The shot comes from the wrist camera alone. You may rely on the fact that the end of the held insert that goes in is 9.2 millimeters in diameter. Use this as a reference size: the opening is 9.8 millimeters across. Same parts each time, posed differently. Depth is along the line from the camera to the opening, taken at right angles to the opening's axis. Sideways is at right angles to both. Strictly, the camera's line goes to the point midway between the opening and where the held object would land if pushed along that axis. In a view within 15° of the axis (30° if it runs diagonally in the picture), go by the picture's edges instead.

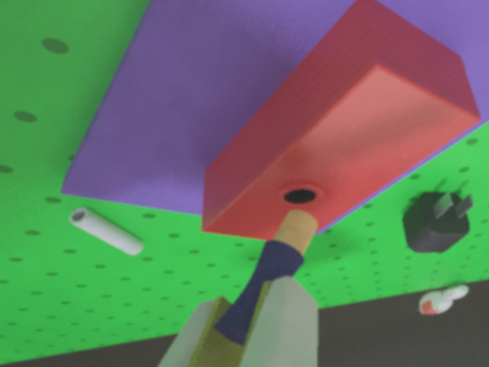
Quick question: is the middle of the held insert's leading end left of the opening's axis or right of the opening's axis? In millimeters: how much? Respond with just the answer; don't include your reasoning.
right, 0.5 mm

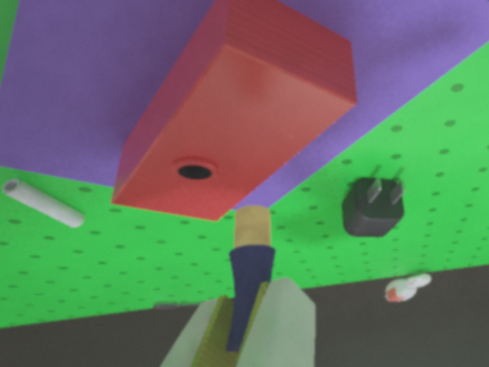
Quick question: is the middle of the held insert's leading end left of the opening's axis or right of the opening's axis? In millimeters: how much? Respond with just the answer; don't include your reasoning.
right, 16.4 mm

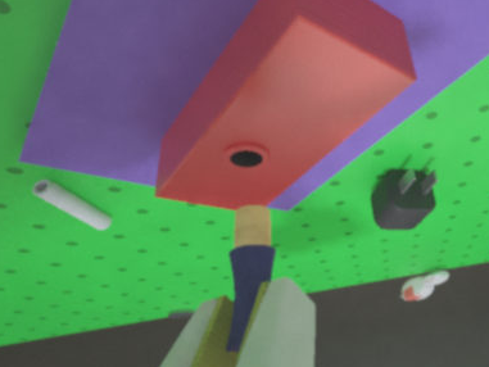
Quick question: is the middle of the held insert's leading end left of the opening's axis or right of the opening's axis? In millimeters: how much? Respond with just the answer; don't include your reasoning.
right, 1.8 mm

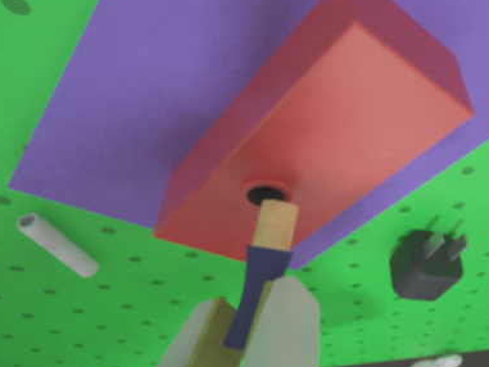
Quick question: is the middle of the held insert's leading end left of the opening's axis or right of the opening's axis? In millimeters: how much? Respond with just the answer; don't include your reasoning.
right, 4.0 mm

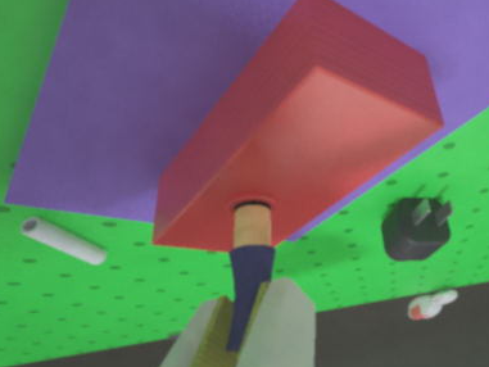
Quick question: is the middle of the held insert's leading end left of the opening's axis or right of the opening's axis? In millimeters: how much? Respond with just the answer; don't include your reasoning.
0.0 mm
